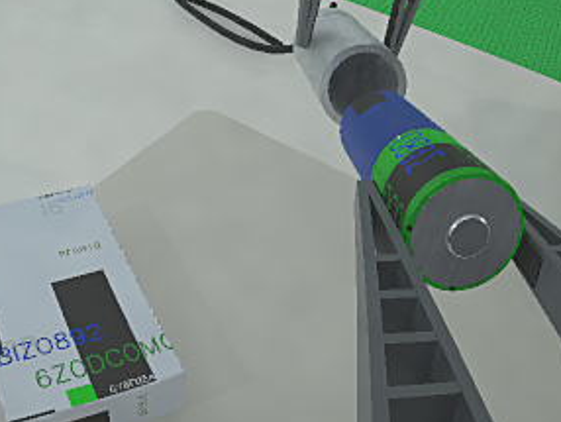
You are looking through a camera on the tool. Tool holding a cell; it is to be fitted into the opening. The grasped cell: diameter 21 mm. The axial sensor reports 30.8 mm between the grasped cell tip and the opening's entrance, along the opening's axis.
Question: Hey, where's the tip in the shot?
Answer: (378, 129)
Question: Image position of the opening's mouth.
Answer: (363, 87)
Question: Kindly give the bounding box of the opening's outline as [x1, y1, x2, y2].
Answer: [328, 52, 398, 122]
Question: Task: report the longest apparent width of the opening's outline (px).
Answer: 73
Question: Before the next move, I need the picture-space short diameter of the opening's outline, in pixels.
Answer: 67
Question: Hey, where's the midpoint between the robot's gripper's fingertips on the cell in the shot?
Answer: (425, 191)
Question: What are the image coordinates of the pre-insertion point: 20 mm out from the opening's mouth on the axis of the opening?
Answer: (381, 110)
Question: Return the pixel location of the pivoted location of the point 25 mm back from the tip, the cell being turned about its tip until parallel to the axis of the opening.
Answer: (406, 169)
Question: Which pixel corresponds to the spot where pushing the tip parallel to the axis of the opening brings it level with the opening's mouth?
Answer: (352, 91)
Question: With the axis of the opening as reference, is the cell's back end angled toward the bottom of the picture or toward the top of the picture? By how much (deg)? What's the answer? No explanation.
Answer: 8° up
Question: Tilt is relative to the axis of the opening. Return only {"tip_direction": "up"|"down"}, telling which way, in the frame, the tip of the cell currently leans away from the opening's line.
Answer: {"tip_direction": "down"}
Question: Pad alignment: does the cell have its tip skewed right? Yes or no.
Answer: Yes
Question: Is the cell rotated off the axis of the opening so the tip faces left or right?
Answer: Right
